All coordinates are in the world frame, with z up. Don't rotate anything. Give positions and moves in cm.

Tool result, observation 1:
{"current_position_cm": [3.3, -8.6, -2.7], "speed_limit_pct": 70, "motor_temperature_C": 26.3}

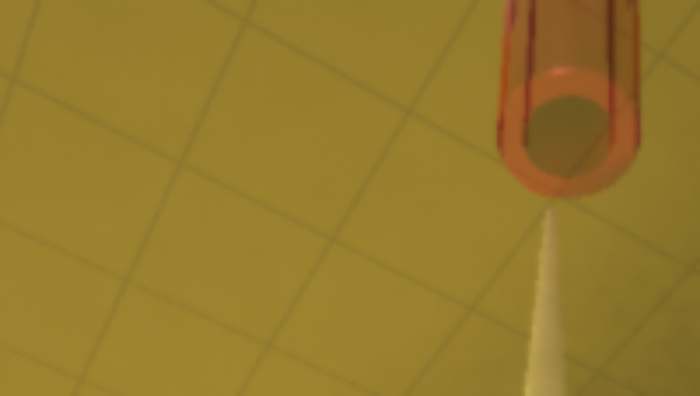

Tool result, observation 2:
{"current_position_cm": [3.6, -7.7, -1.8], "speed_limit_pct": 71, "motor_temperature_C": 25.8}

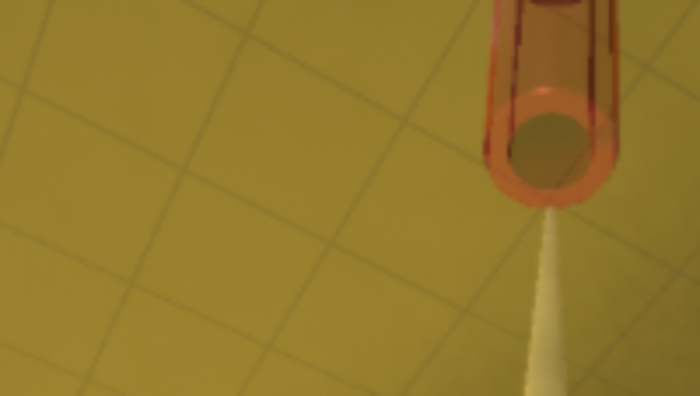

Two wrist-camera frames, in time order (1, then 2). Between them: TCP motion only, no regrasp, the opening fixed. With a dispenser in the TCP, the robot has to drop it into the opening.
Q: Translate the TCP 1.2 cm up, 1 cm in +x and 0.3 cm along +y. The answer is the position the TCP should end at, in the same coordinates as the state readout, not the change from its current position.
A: [4.6, -7.4, -0.6]
